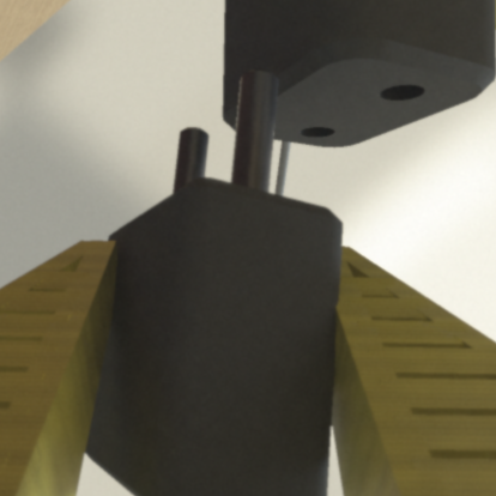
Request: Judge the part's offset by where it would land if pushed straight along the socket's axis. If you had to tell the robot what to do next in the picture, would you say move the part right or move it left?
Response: I'd say move it right.
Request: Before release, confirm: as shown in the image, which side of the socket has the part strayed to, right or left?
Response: Left
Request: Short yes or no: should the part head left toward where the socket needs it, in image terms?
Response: No
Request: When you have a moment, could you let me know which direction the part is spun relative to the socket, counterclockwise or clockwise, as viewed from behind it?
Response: Clockwise
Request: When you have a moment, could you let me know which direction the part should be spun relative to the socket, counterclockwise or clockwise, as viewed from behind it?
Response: Counterclockwise
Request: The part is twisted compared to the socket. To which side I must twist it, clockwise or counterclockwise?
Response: Counterclockwise
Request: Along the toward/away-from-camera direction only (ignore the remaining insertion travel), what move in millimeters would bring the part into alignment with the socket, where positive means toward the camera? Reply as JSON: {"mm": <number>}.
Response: {"mm": -8.6}
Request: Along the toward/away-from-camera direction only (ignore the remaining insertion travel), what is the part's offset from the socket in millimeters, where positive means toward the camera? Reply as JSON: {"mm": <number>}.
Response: {"mm": 8.6}
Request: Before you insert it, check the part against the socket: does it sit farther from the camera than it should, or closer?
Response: Closer
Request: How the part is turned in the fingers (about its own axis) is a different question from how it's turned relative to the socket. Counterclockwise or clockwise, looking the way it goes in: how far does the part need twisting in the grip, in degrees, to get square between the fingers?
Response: counterclockwise, 25 degrees
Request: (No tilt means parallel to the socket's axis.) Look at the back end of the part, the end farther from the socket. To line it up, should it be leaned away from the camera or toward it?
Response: Away
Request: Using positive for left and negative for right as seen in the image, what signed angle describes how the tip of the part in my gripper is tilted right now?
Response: -4°
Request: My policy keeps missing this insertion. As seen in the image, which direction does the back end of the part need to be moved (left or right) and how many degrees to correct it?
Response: Right, 4 degrees
